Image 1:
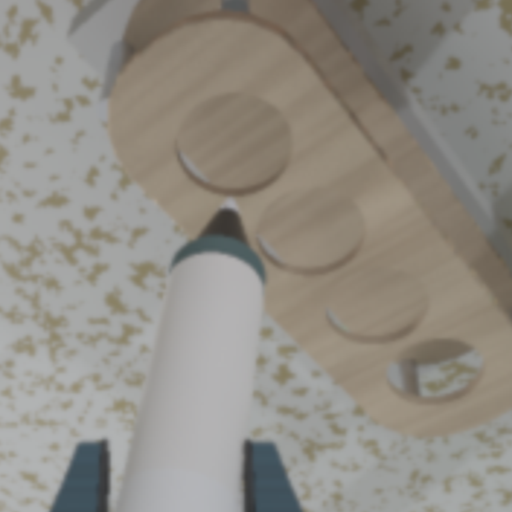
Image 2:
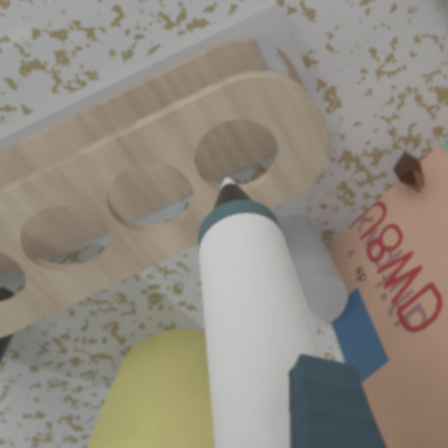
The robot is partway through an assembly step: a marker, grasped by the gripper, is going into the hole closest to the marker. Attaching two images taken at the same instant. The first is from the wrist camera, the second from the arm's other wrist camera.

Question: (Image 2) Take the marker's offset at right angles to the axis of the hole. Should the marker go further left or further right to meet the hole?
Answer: right
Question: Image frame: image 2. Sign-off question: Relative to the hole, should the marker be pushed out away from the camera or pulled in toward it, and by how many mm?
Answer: Out away from the camera, 2 mm
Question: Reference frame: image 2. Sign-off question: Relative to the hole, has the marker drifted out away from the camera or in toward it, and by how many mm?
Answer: In toward the camera, 2 mm
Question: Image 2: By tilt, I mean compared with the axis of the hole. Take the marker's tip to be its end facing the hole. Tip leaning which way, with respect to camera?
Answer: Away from the camera.
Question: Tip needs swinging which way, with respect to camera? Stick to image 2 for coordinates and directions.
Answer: Toward the camera.
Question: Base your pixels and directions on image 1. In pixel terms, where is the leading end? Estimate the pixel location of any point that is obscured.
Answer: [230, 201]
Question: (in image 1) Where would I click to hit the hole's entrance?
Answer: [234, 147]
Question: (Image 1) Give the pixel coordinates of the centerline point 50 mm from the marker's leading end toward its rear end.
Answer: [195, 402]
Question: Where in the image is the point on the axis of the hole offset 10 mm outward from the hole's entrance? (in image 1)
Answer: [232, 177]
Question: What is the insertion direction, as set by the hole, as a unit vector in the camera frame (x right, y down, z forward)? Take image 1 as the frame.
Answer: [0.07, -0.75, 0.66]
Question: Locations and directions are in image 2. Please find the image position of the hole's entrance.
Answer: [237, 157]
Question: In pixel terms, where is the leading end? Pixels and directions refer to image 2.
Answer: [227, 180]
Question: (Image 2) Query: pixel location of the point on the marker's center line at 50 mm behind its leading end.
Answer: [266, 363]
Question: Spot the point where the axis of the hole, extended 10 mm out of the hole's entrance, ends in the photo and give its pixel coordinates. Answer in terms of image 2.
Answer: [242, 179]
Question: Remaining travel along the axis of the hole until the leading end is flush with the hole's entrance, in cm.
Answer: 1.2 cm
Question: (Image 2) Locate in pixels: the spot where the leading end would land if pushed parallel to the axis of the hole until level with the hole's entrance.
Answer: [223, 154]
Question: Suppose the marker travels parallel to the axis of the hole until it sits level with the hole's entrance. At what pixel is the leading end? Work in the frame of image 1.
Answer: [232, 165]
